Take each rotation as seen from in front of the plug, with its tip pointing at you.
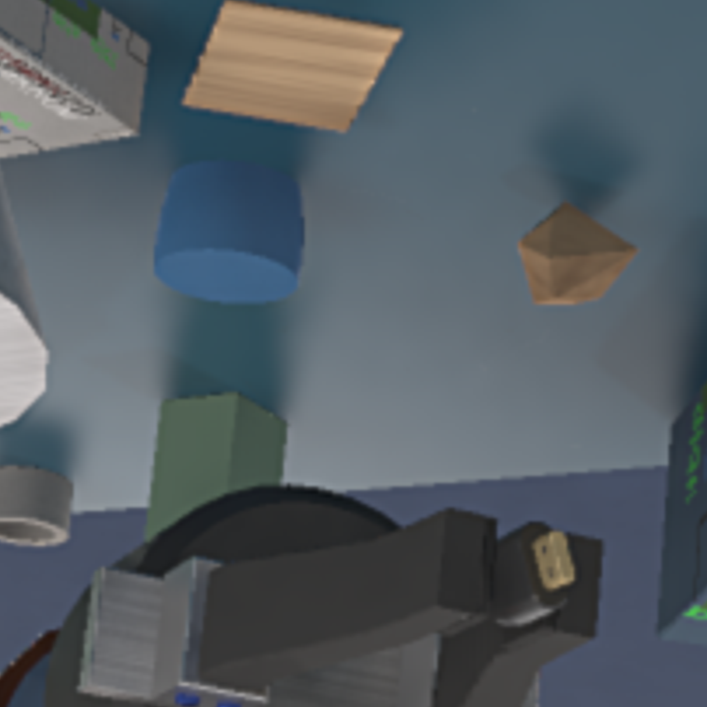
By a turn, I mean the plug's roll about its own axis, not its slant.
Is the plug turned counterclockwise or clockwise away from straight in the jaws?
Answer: Counterclockwise

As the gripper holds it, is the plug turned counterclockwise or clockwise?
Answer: Counterclockwise
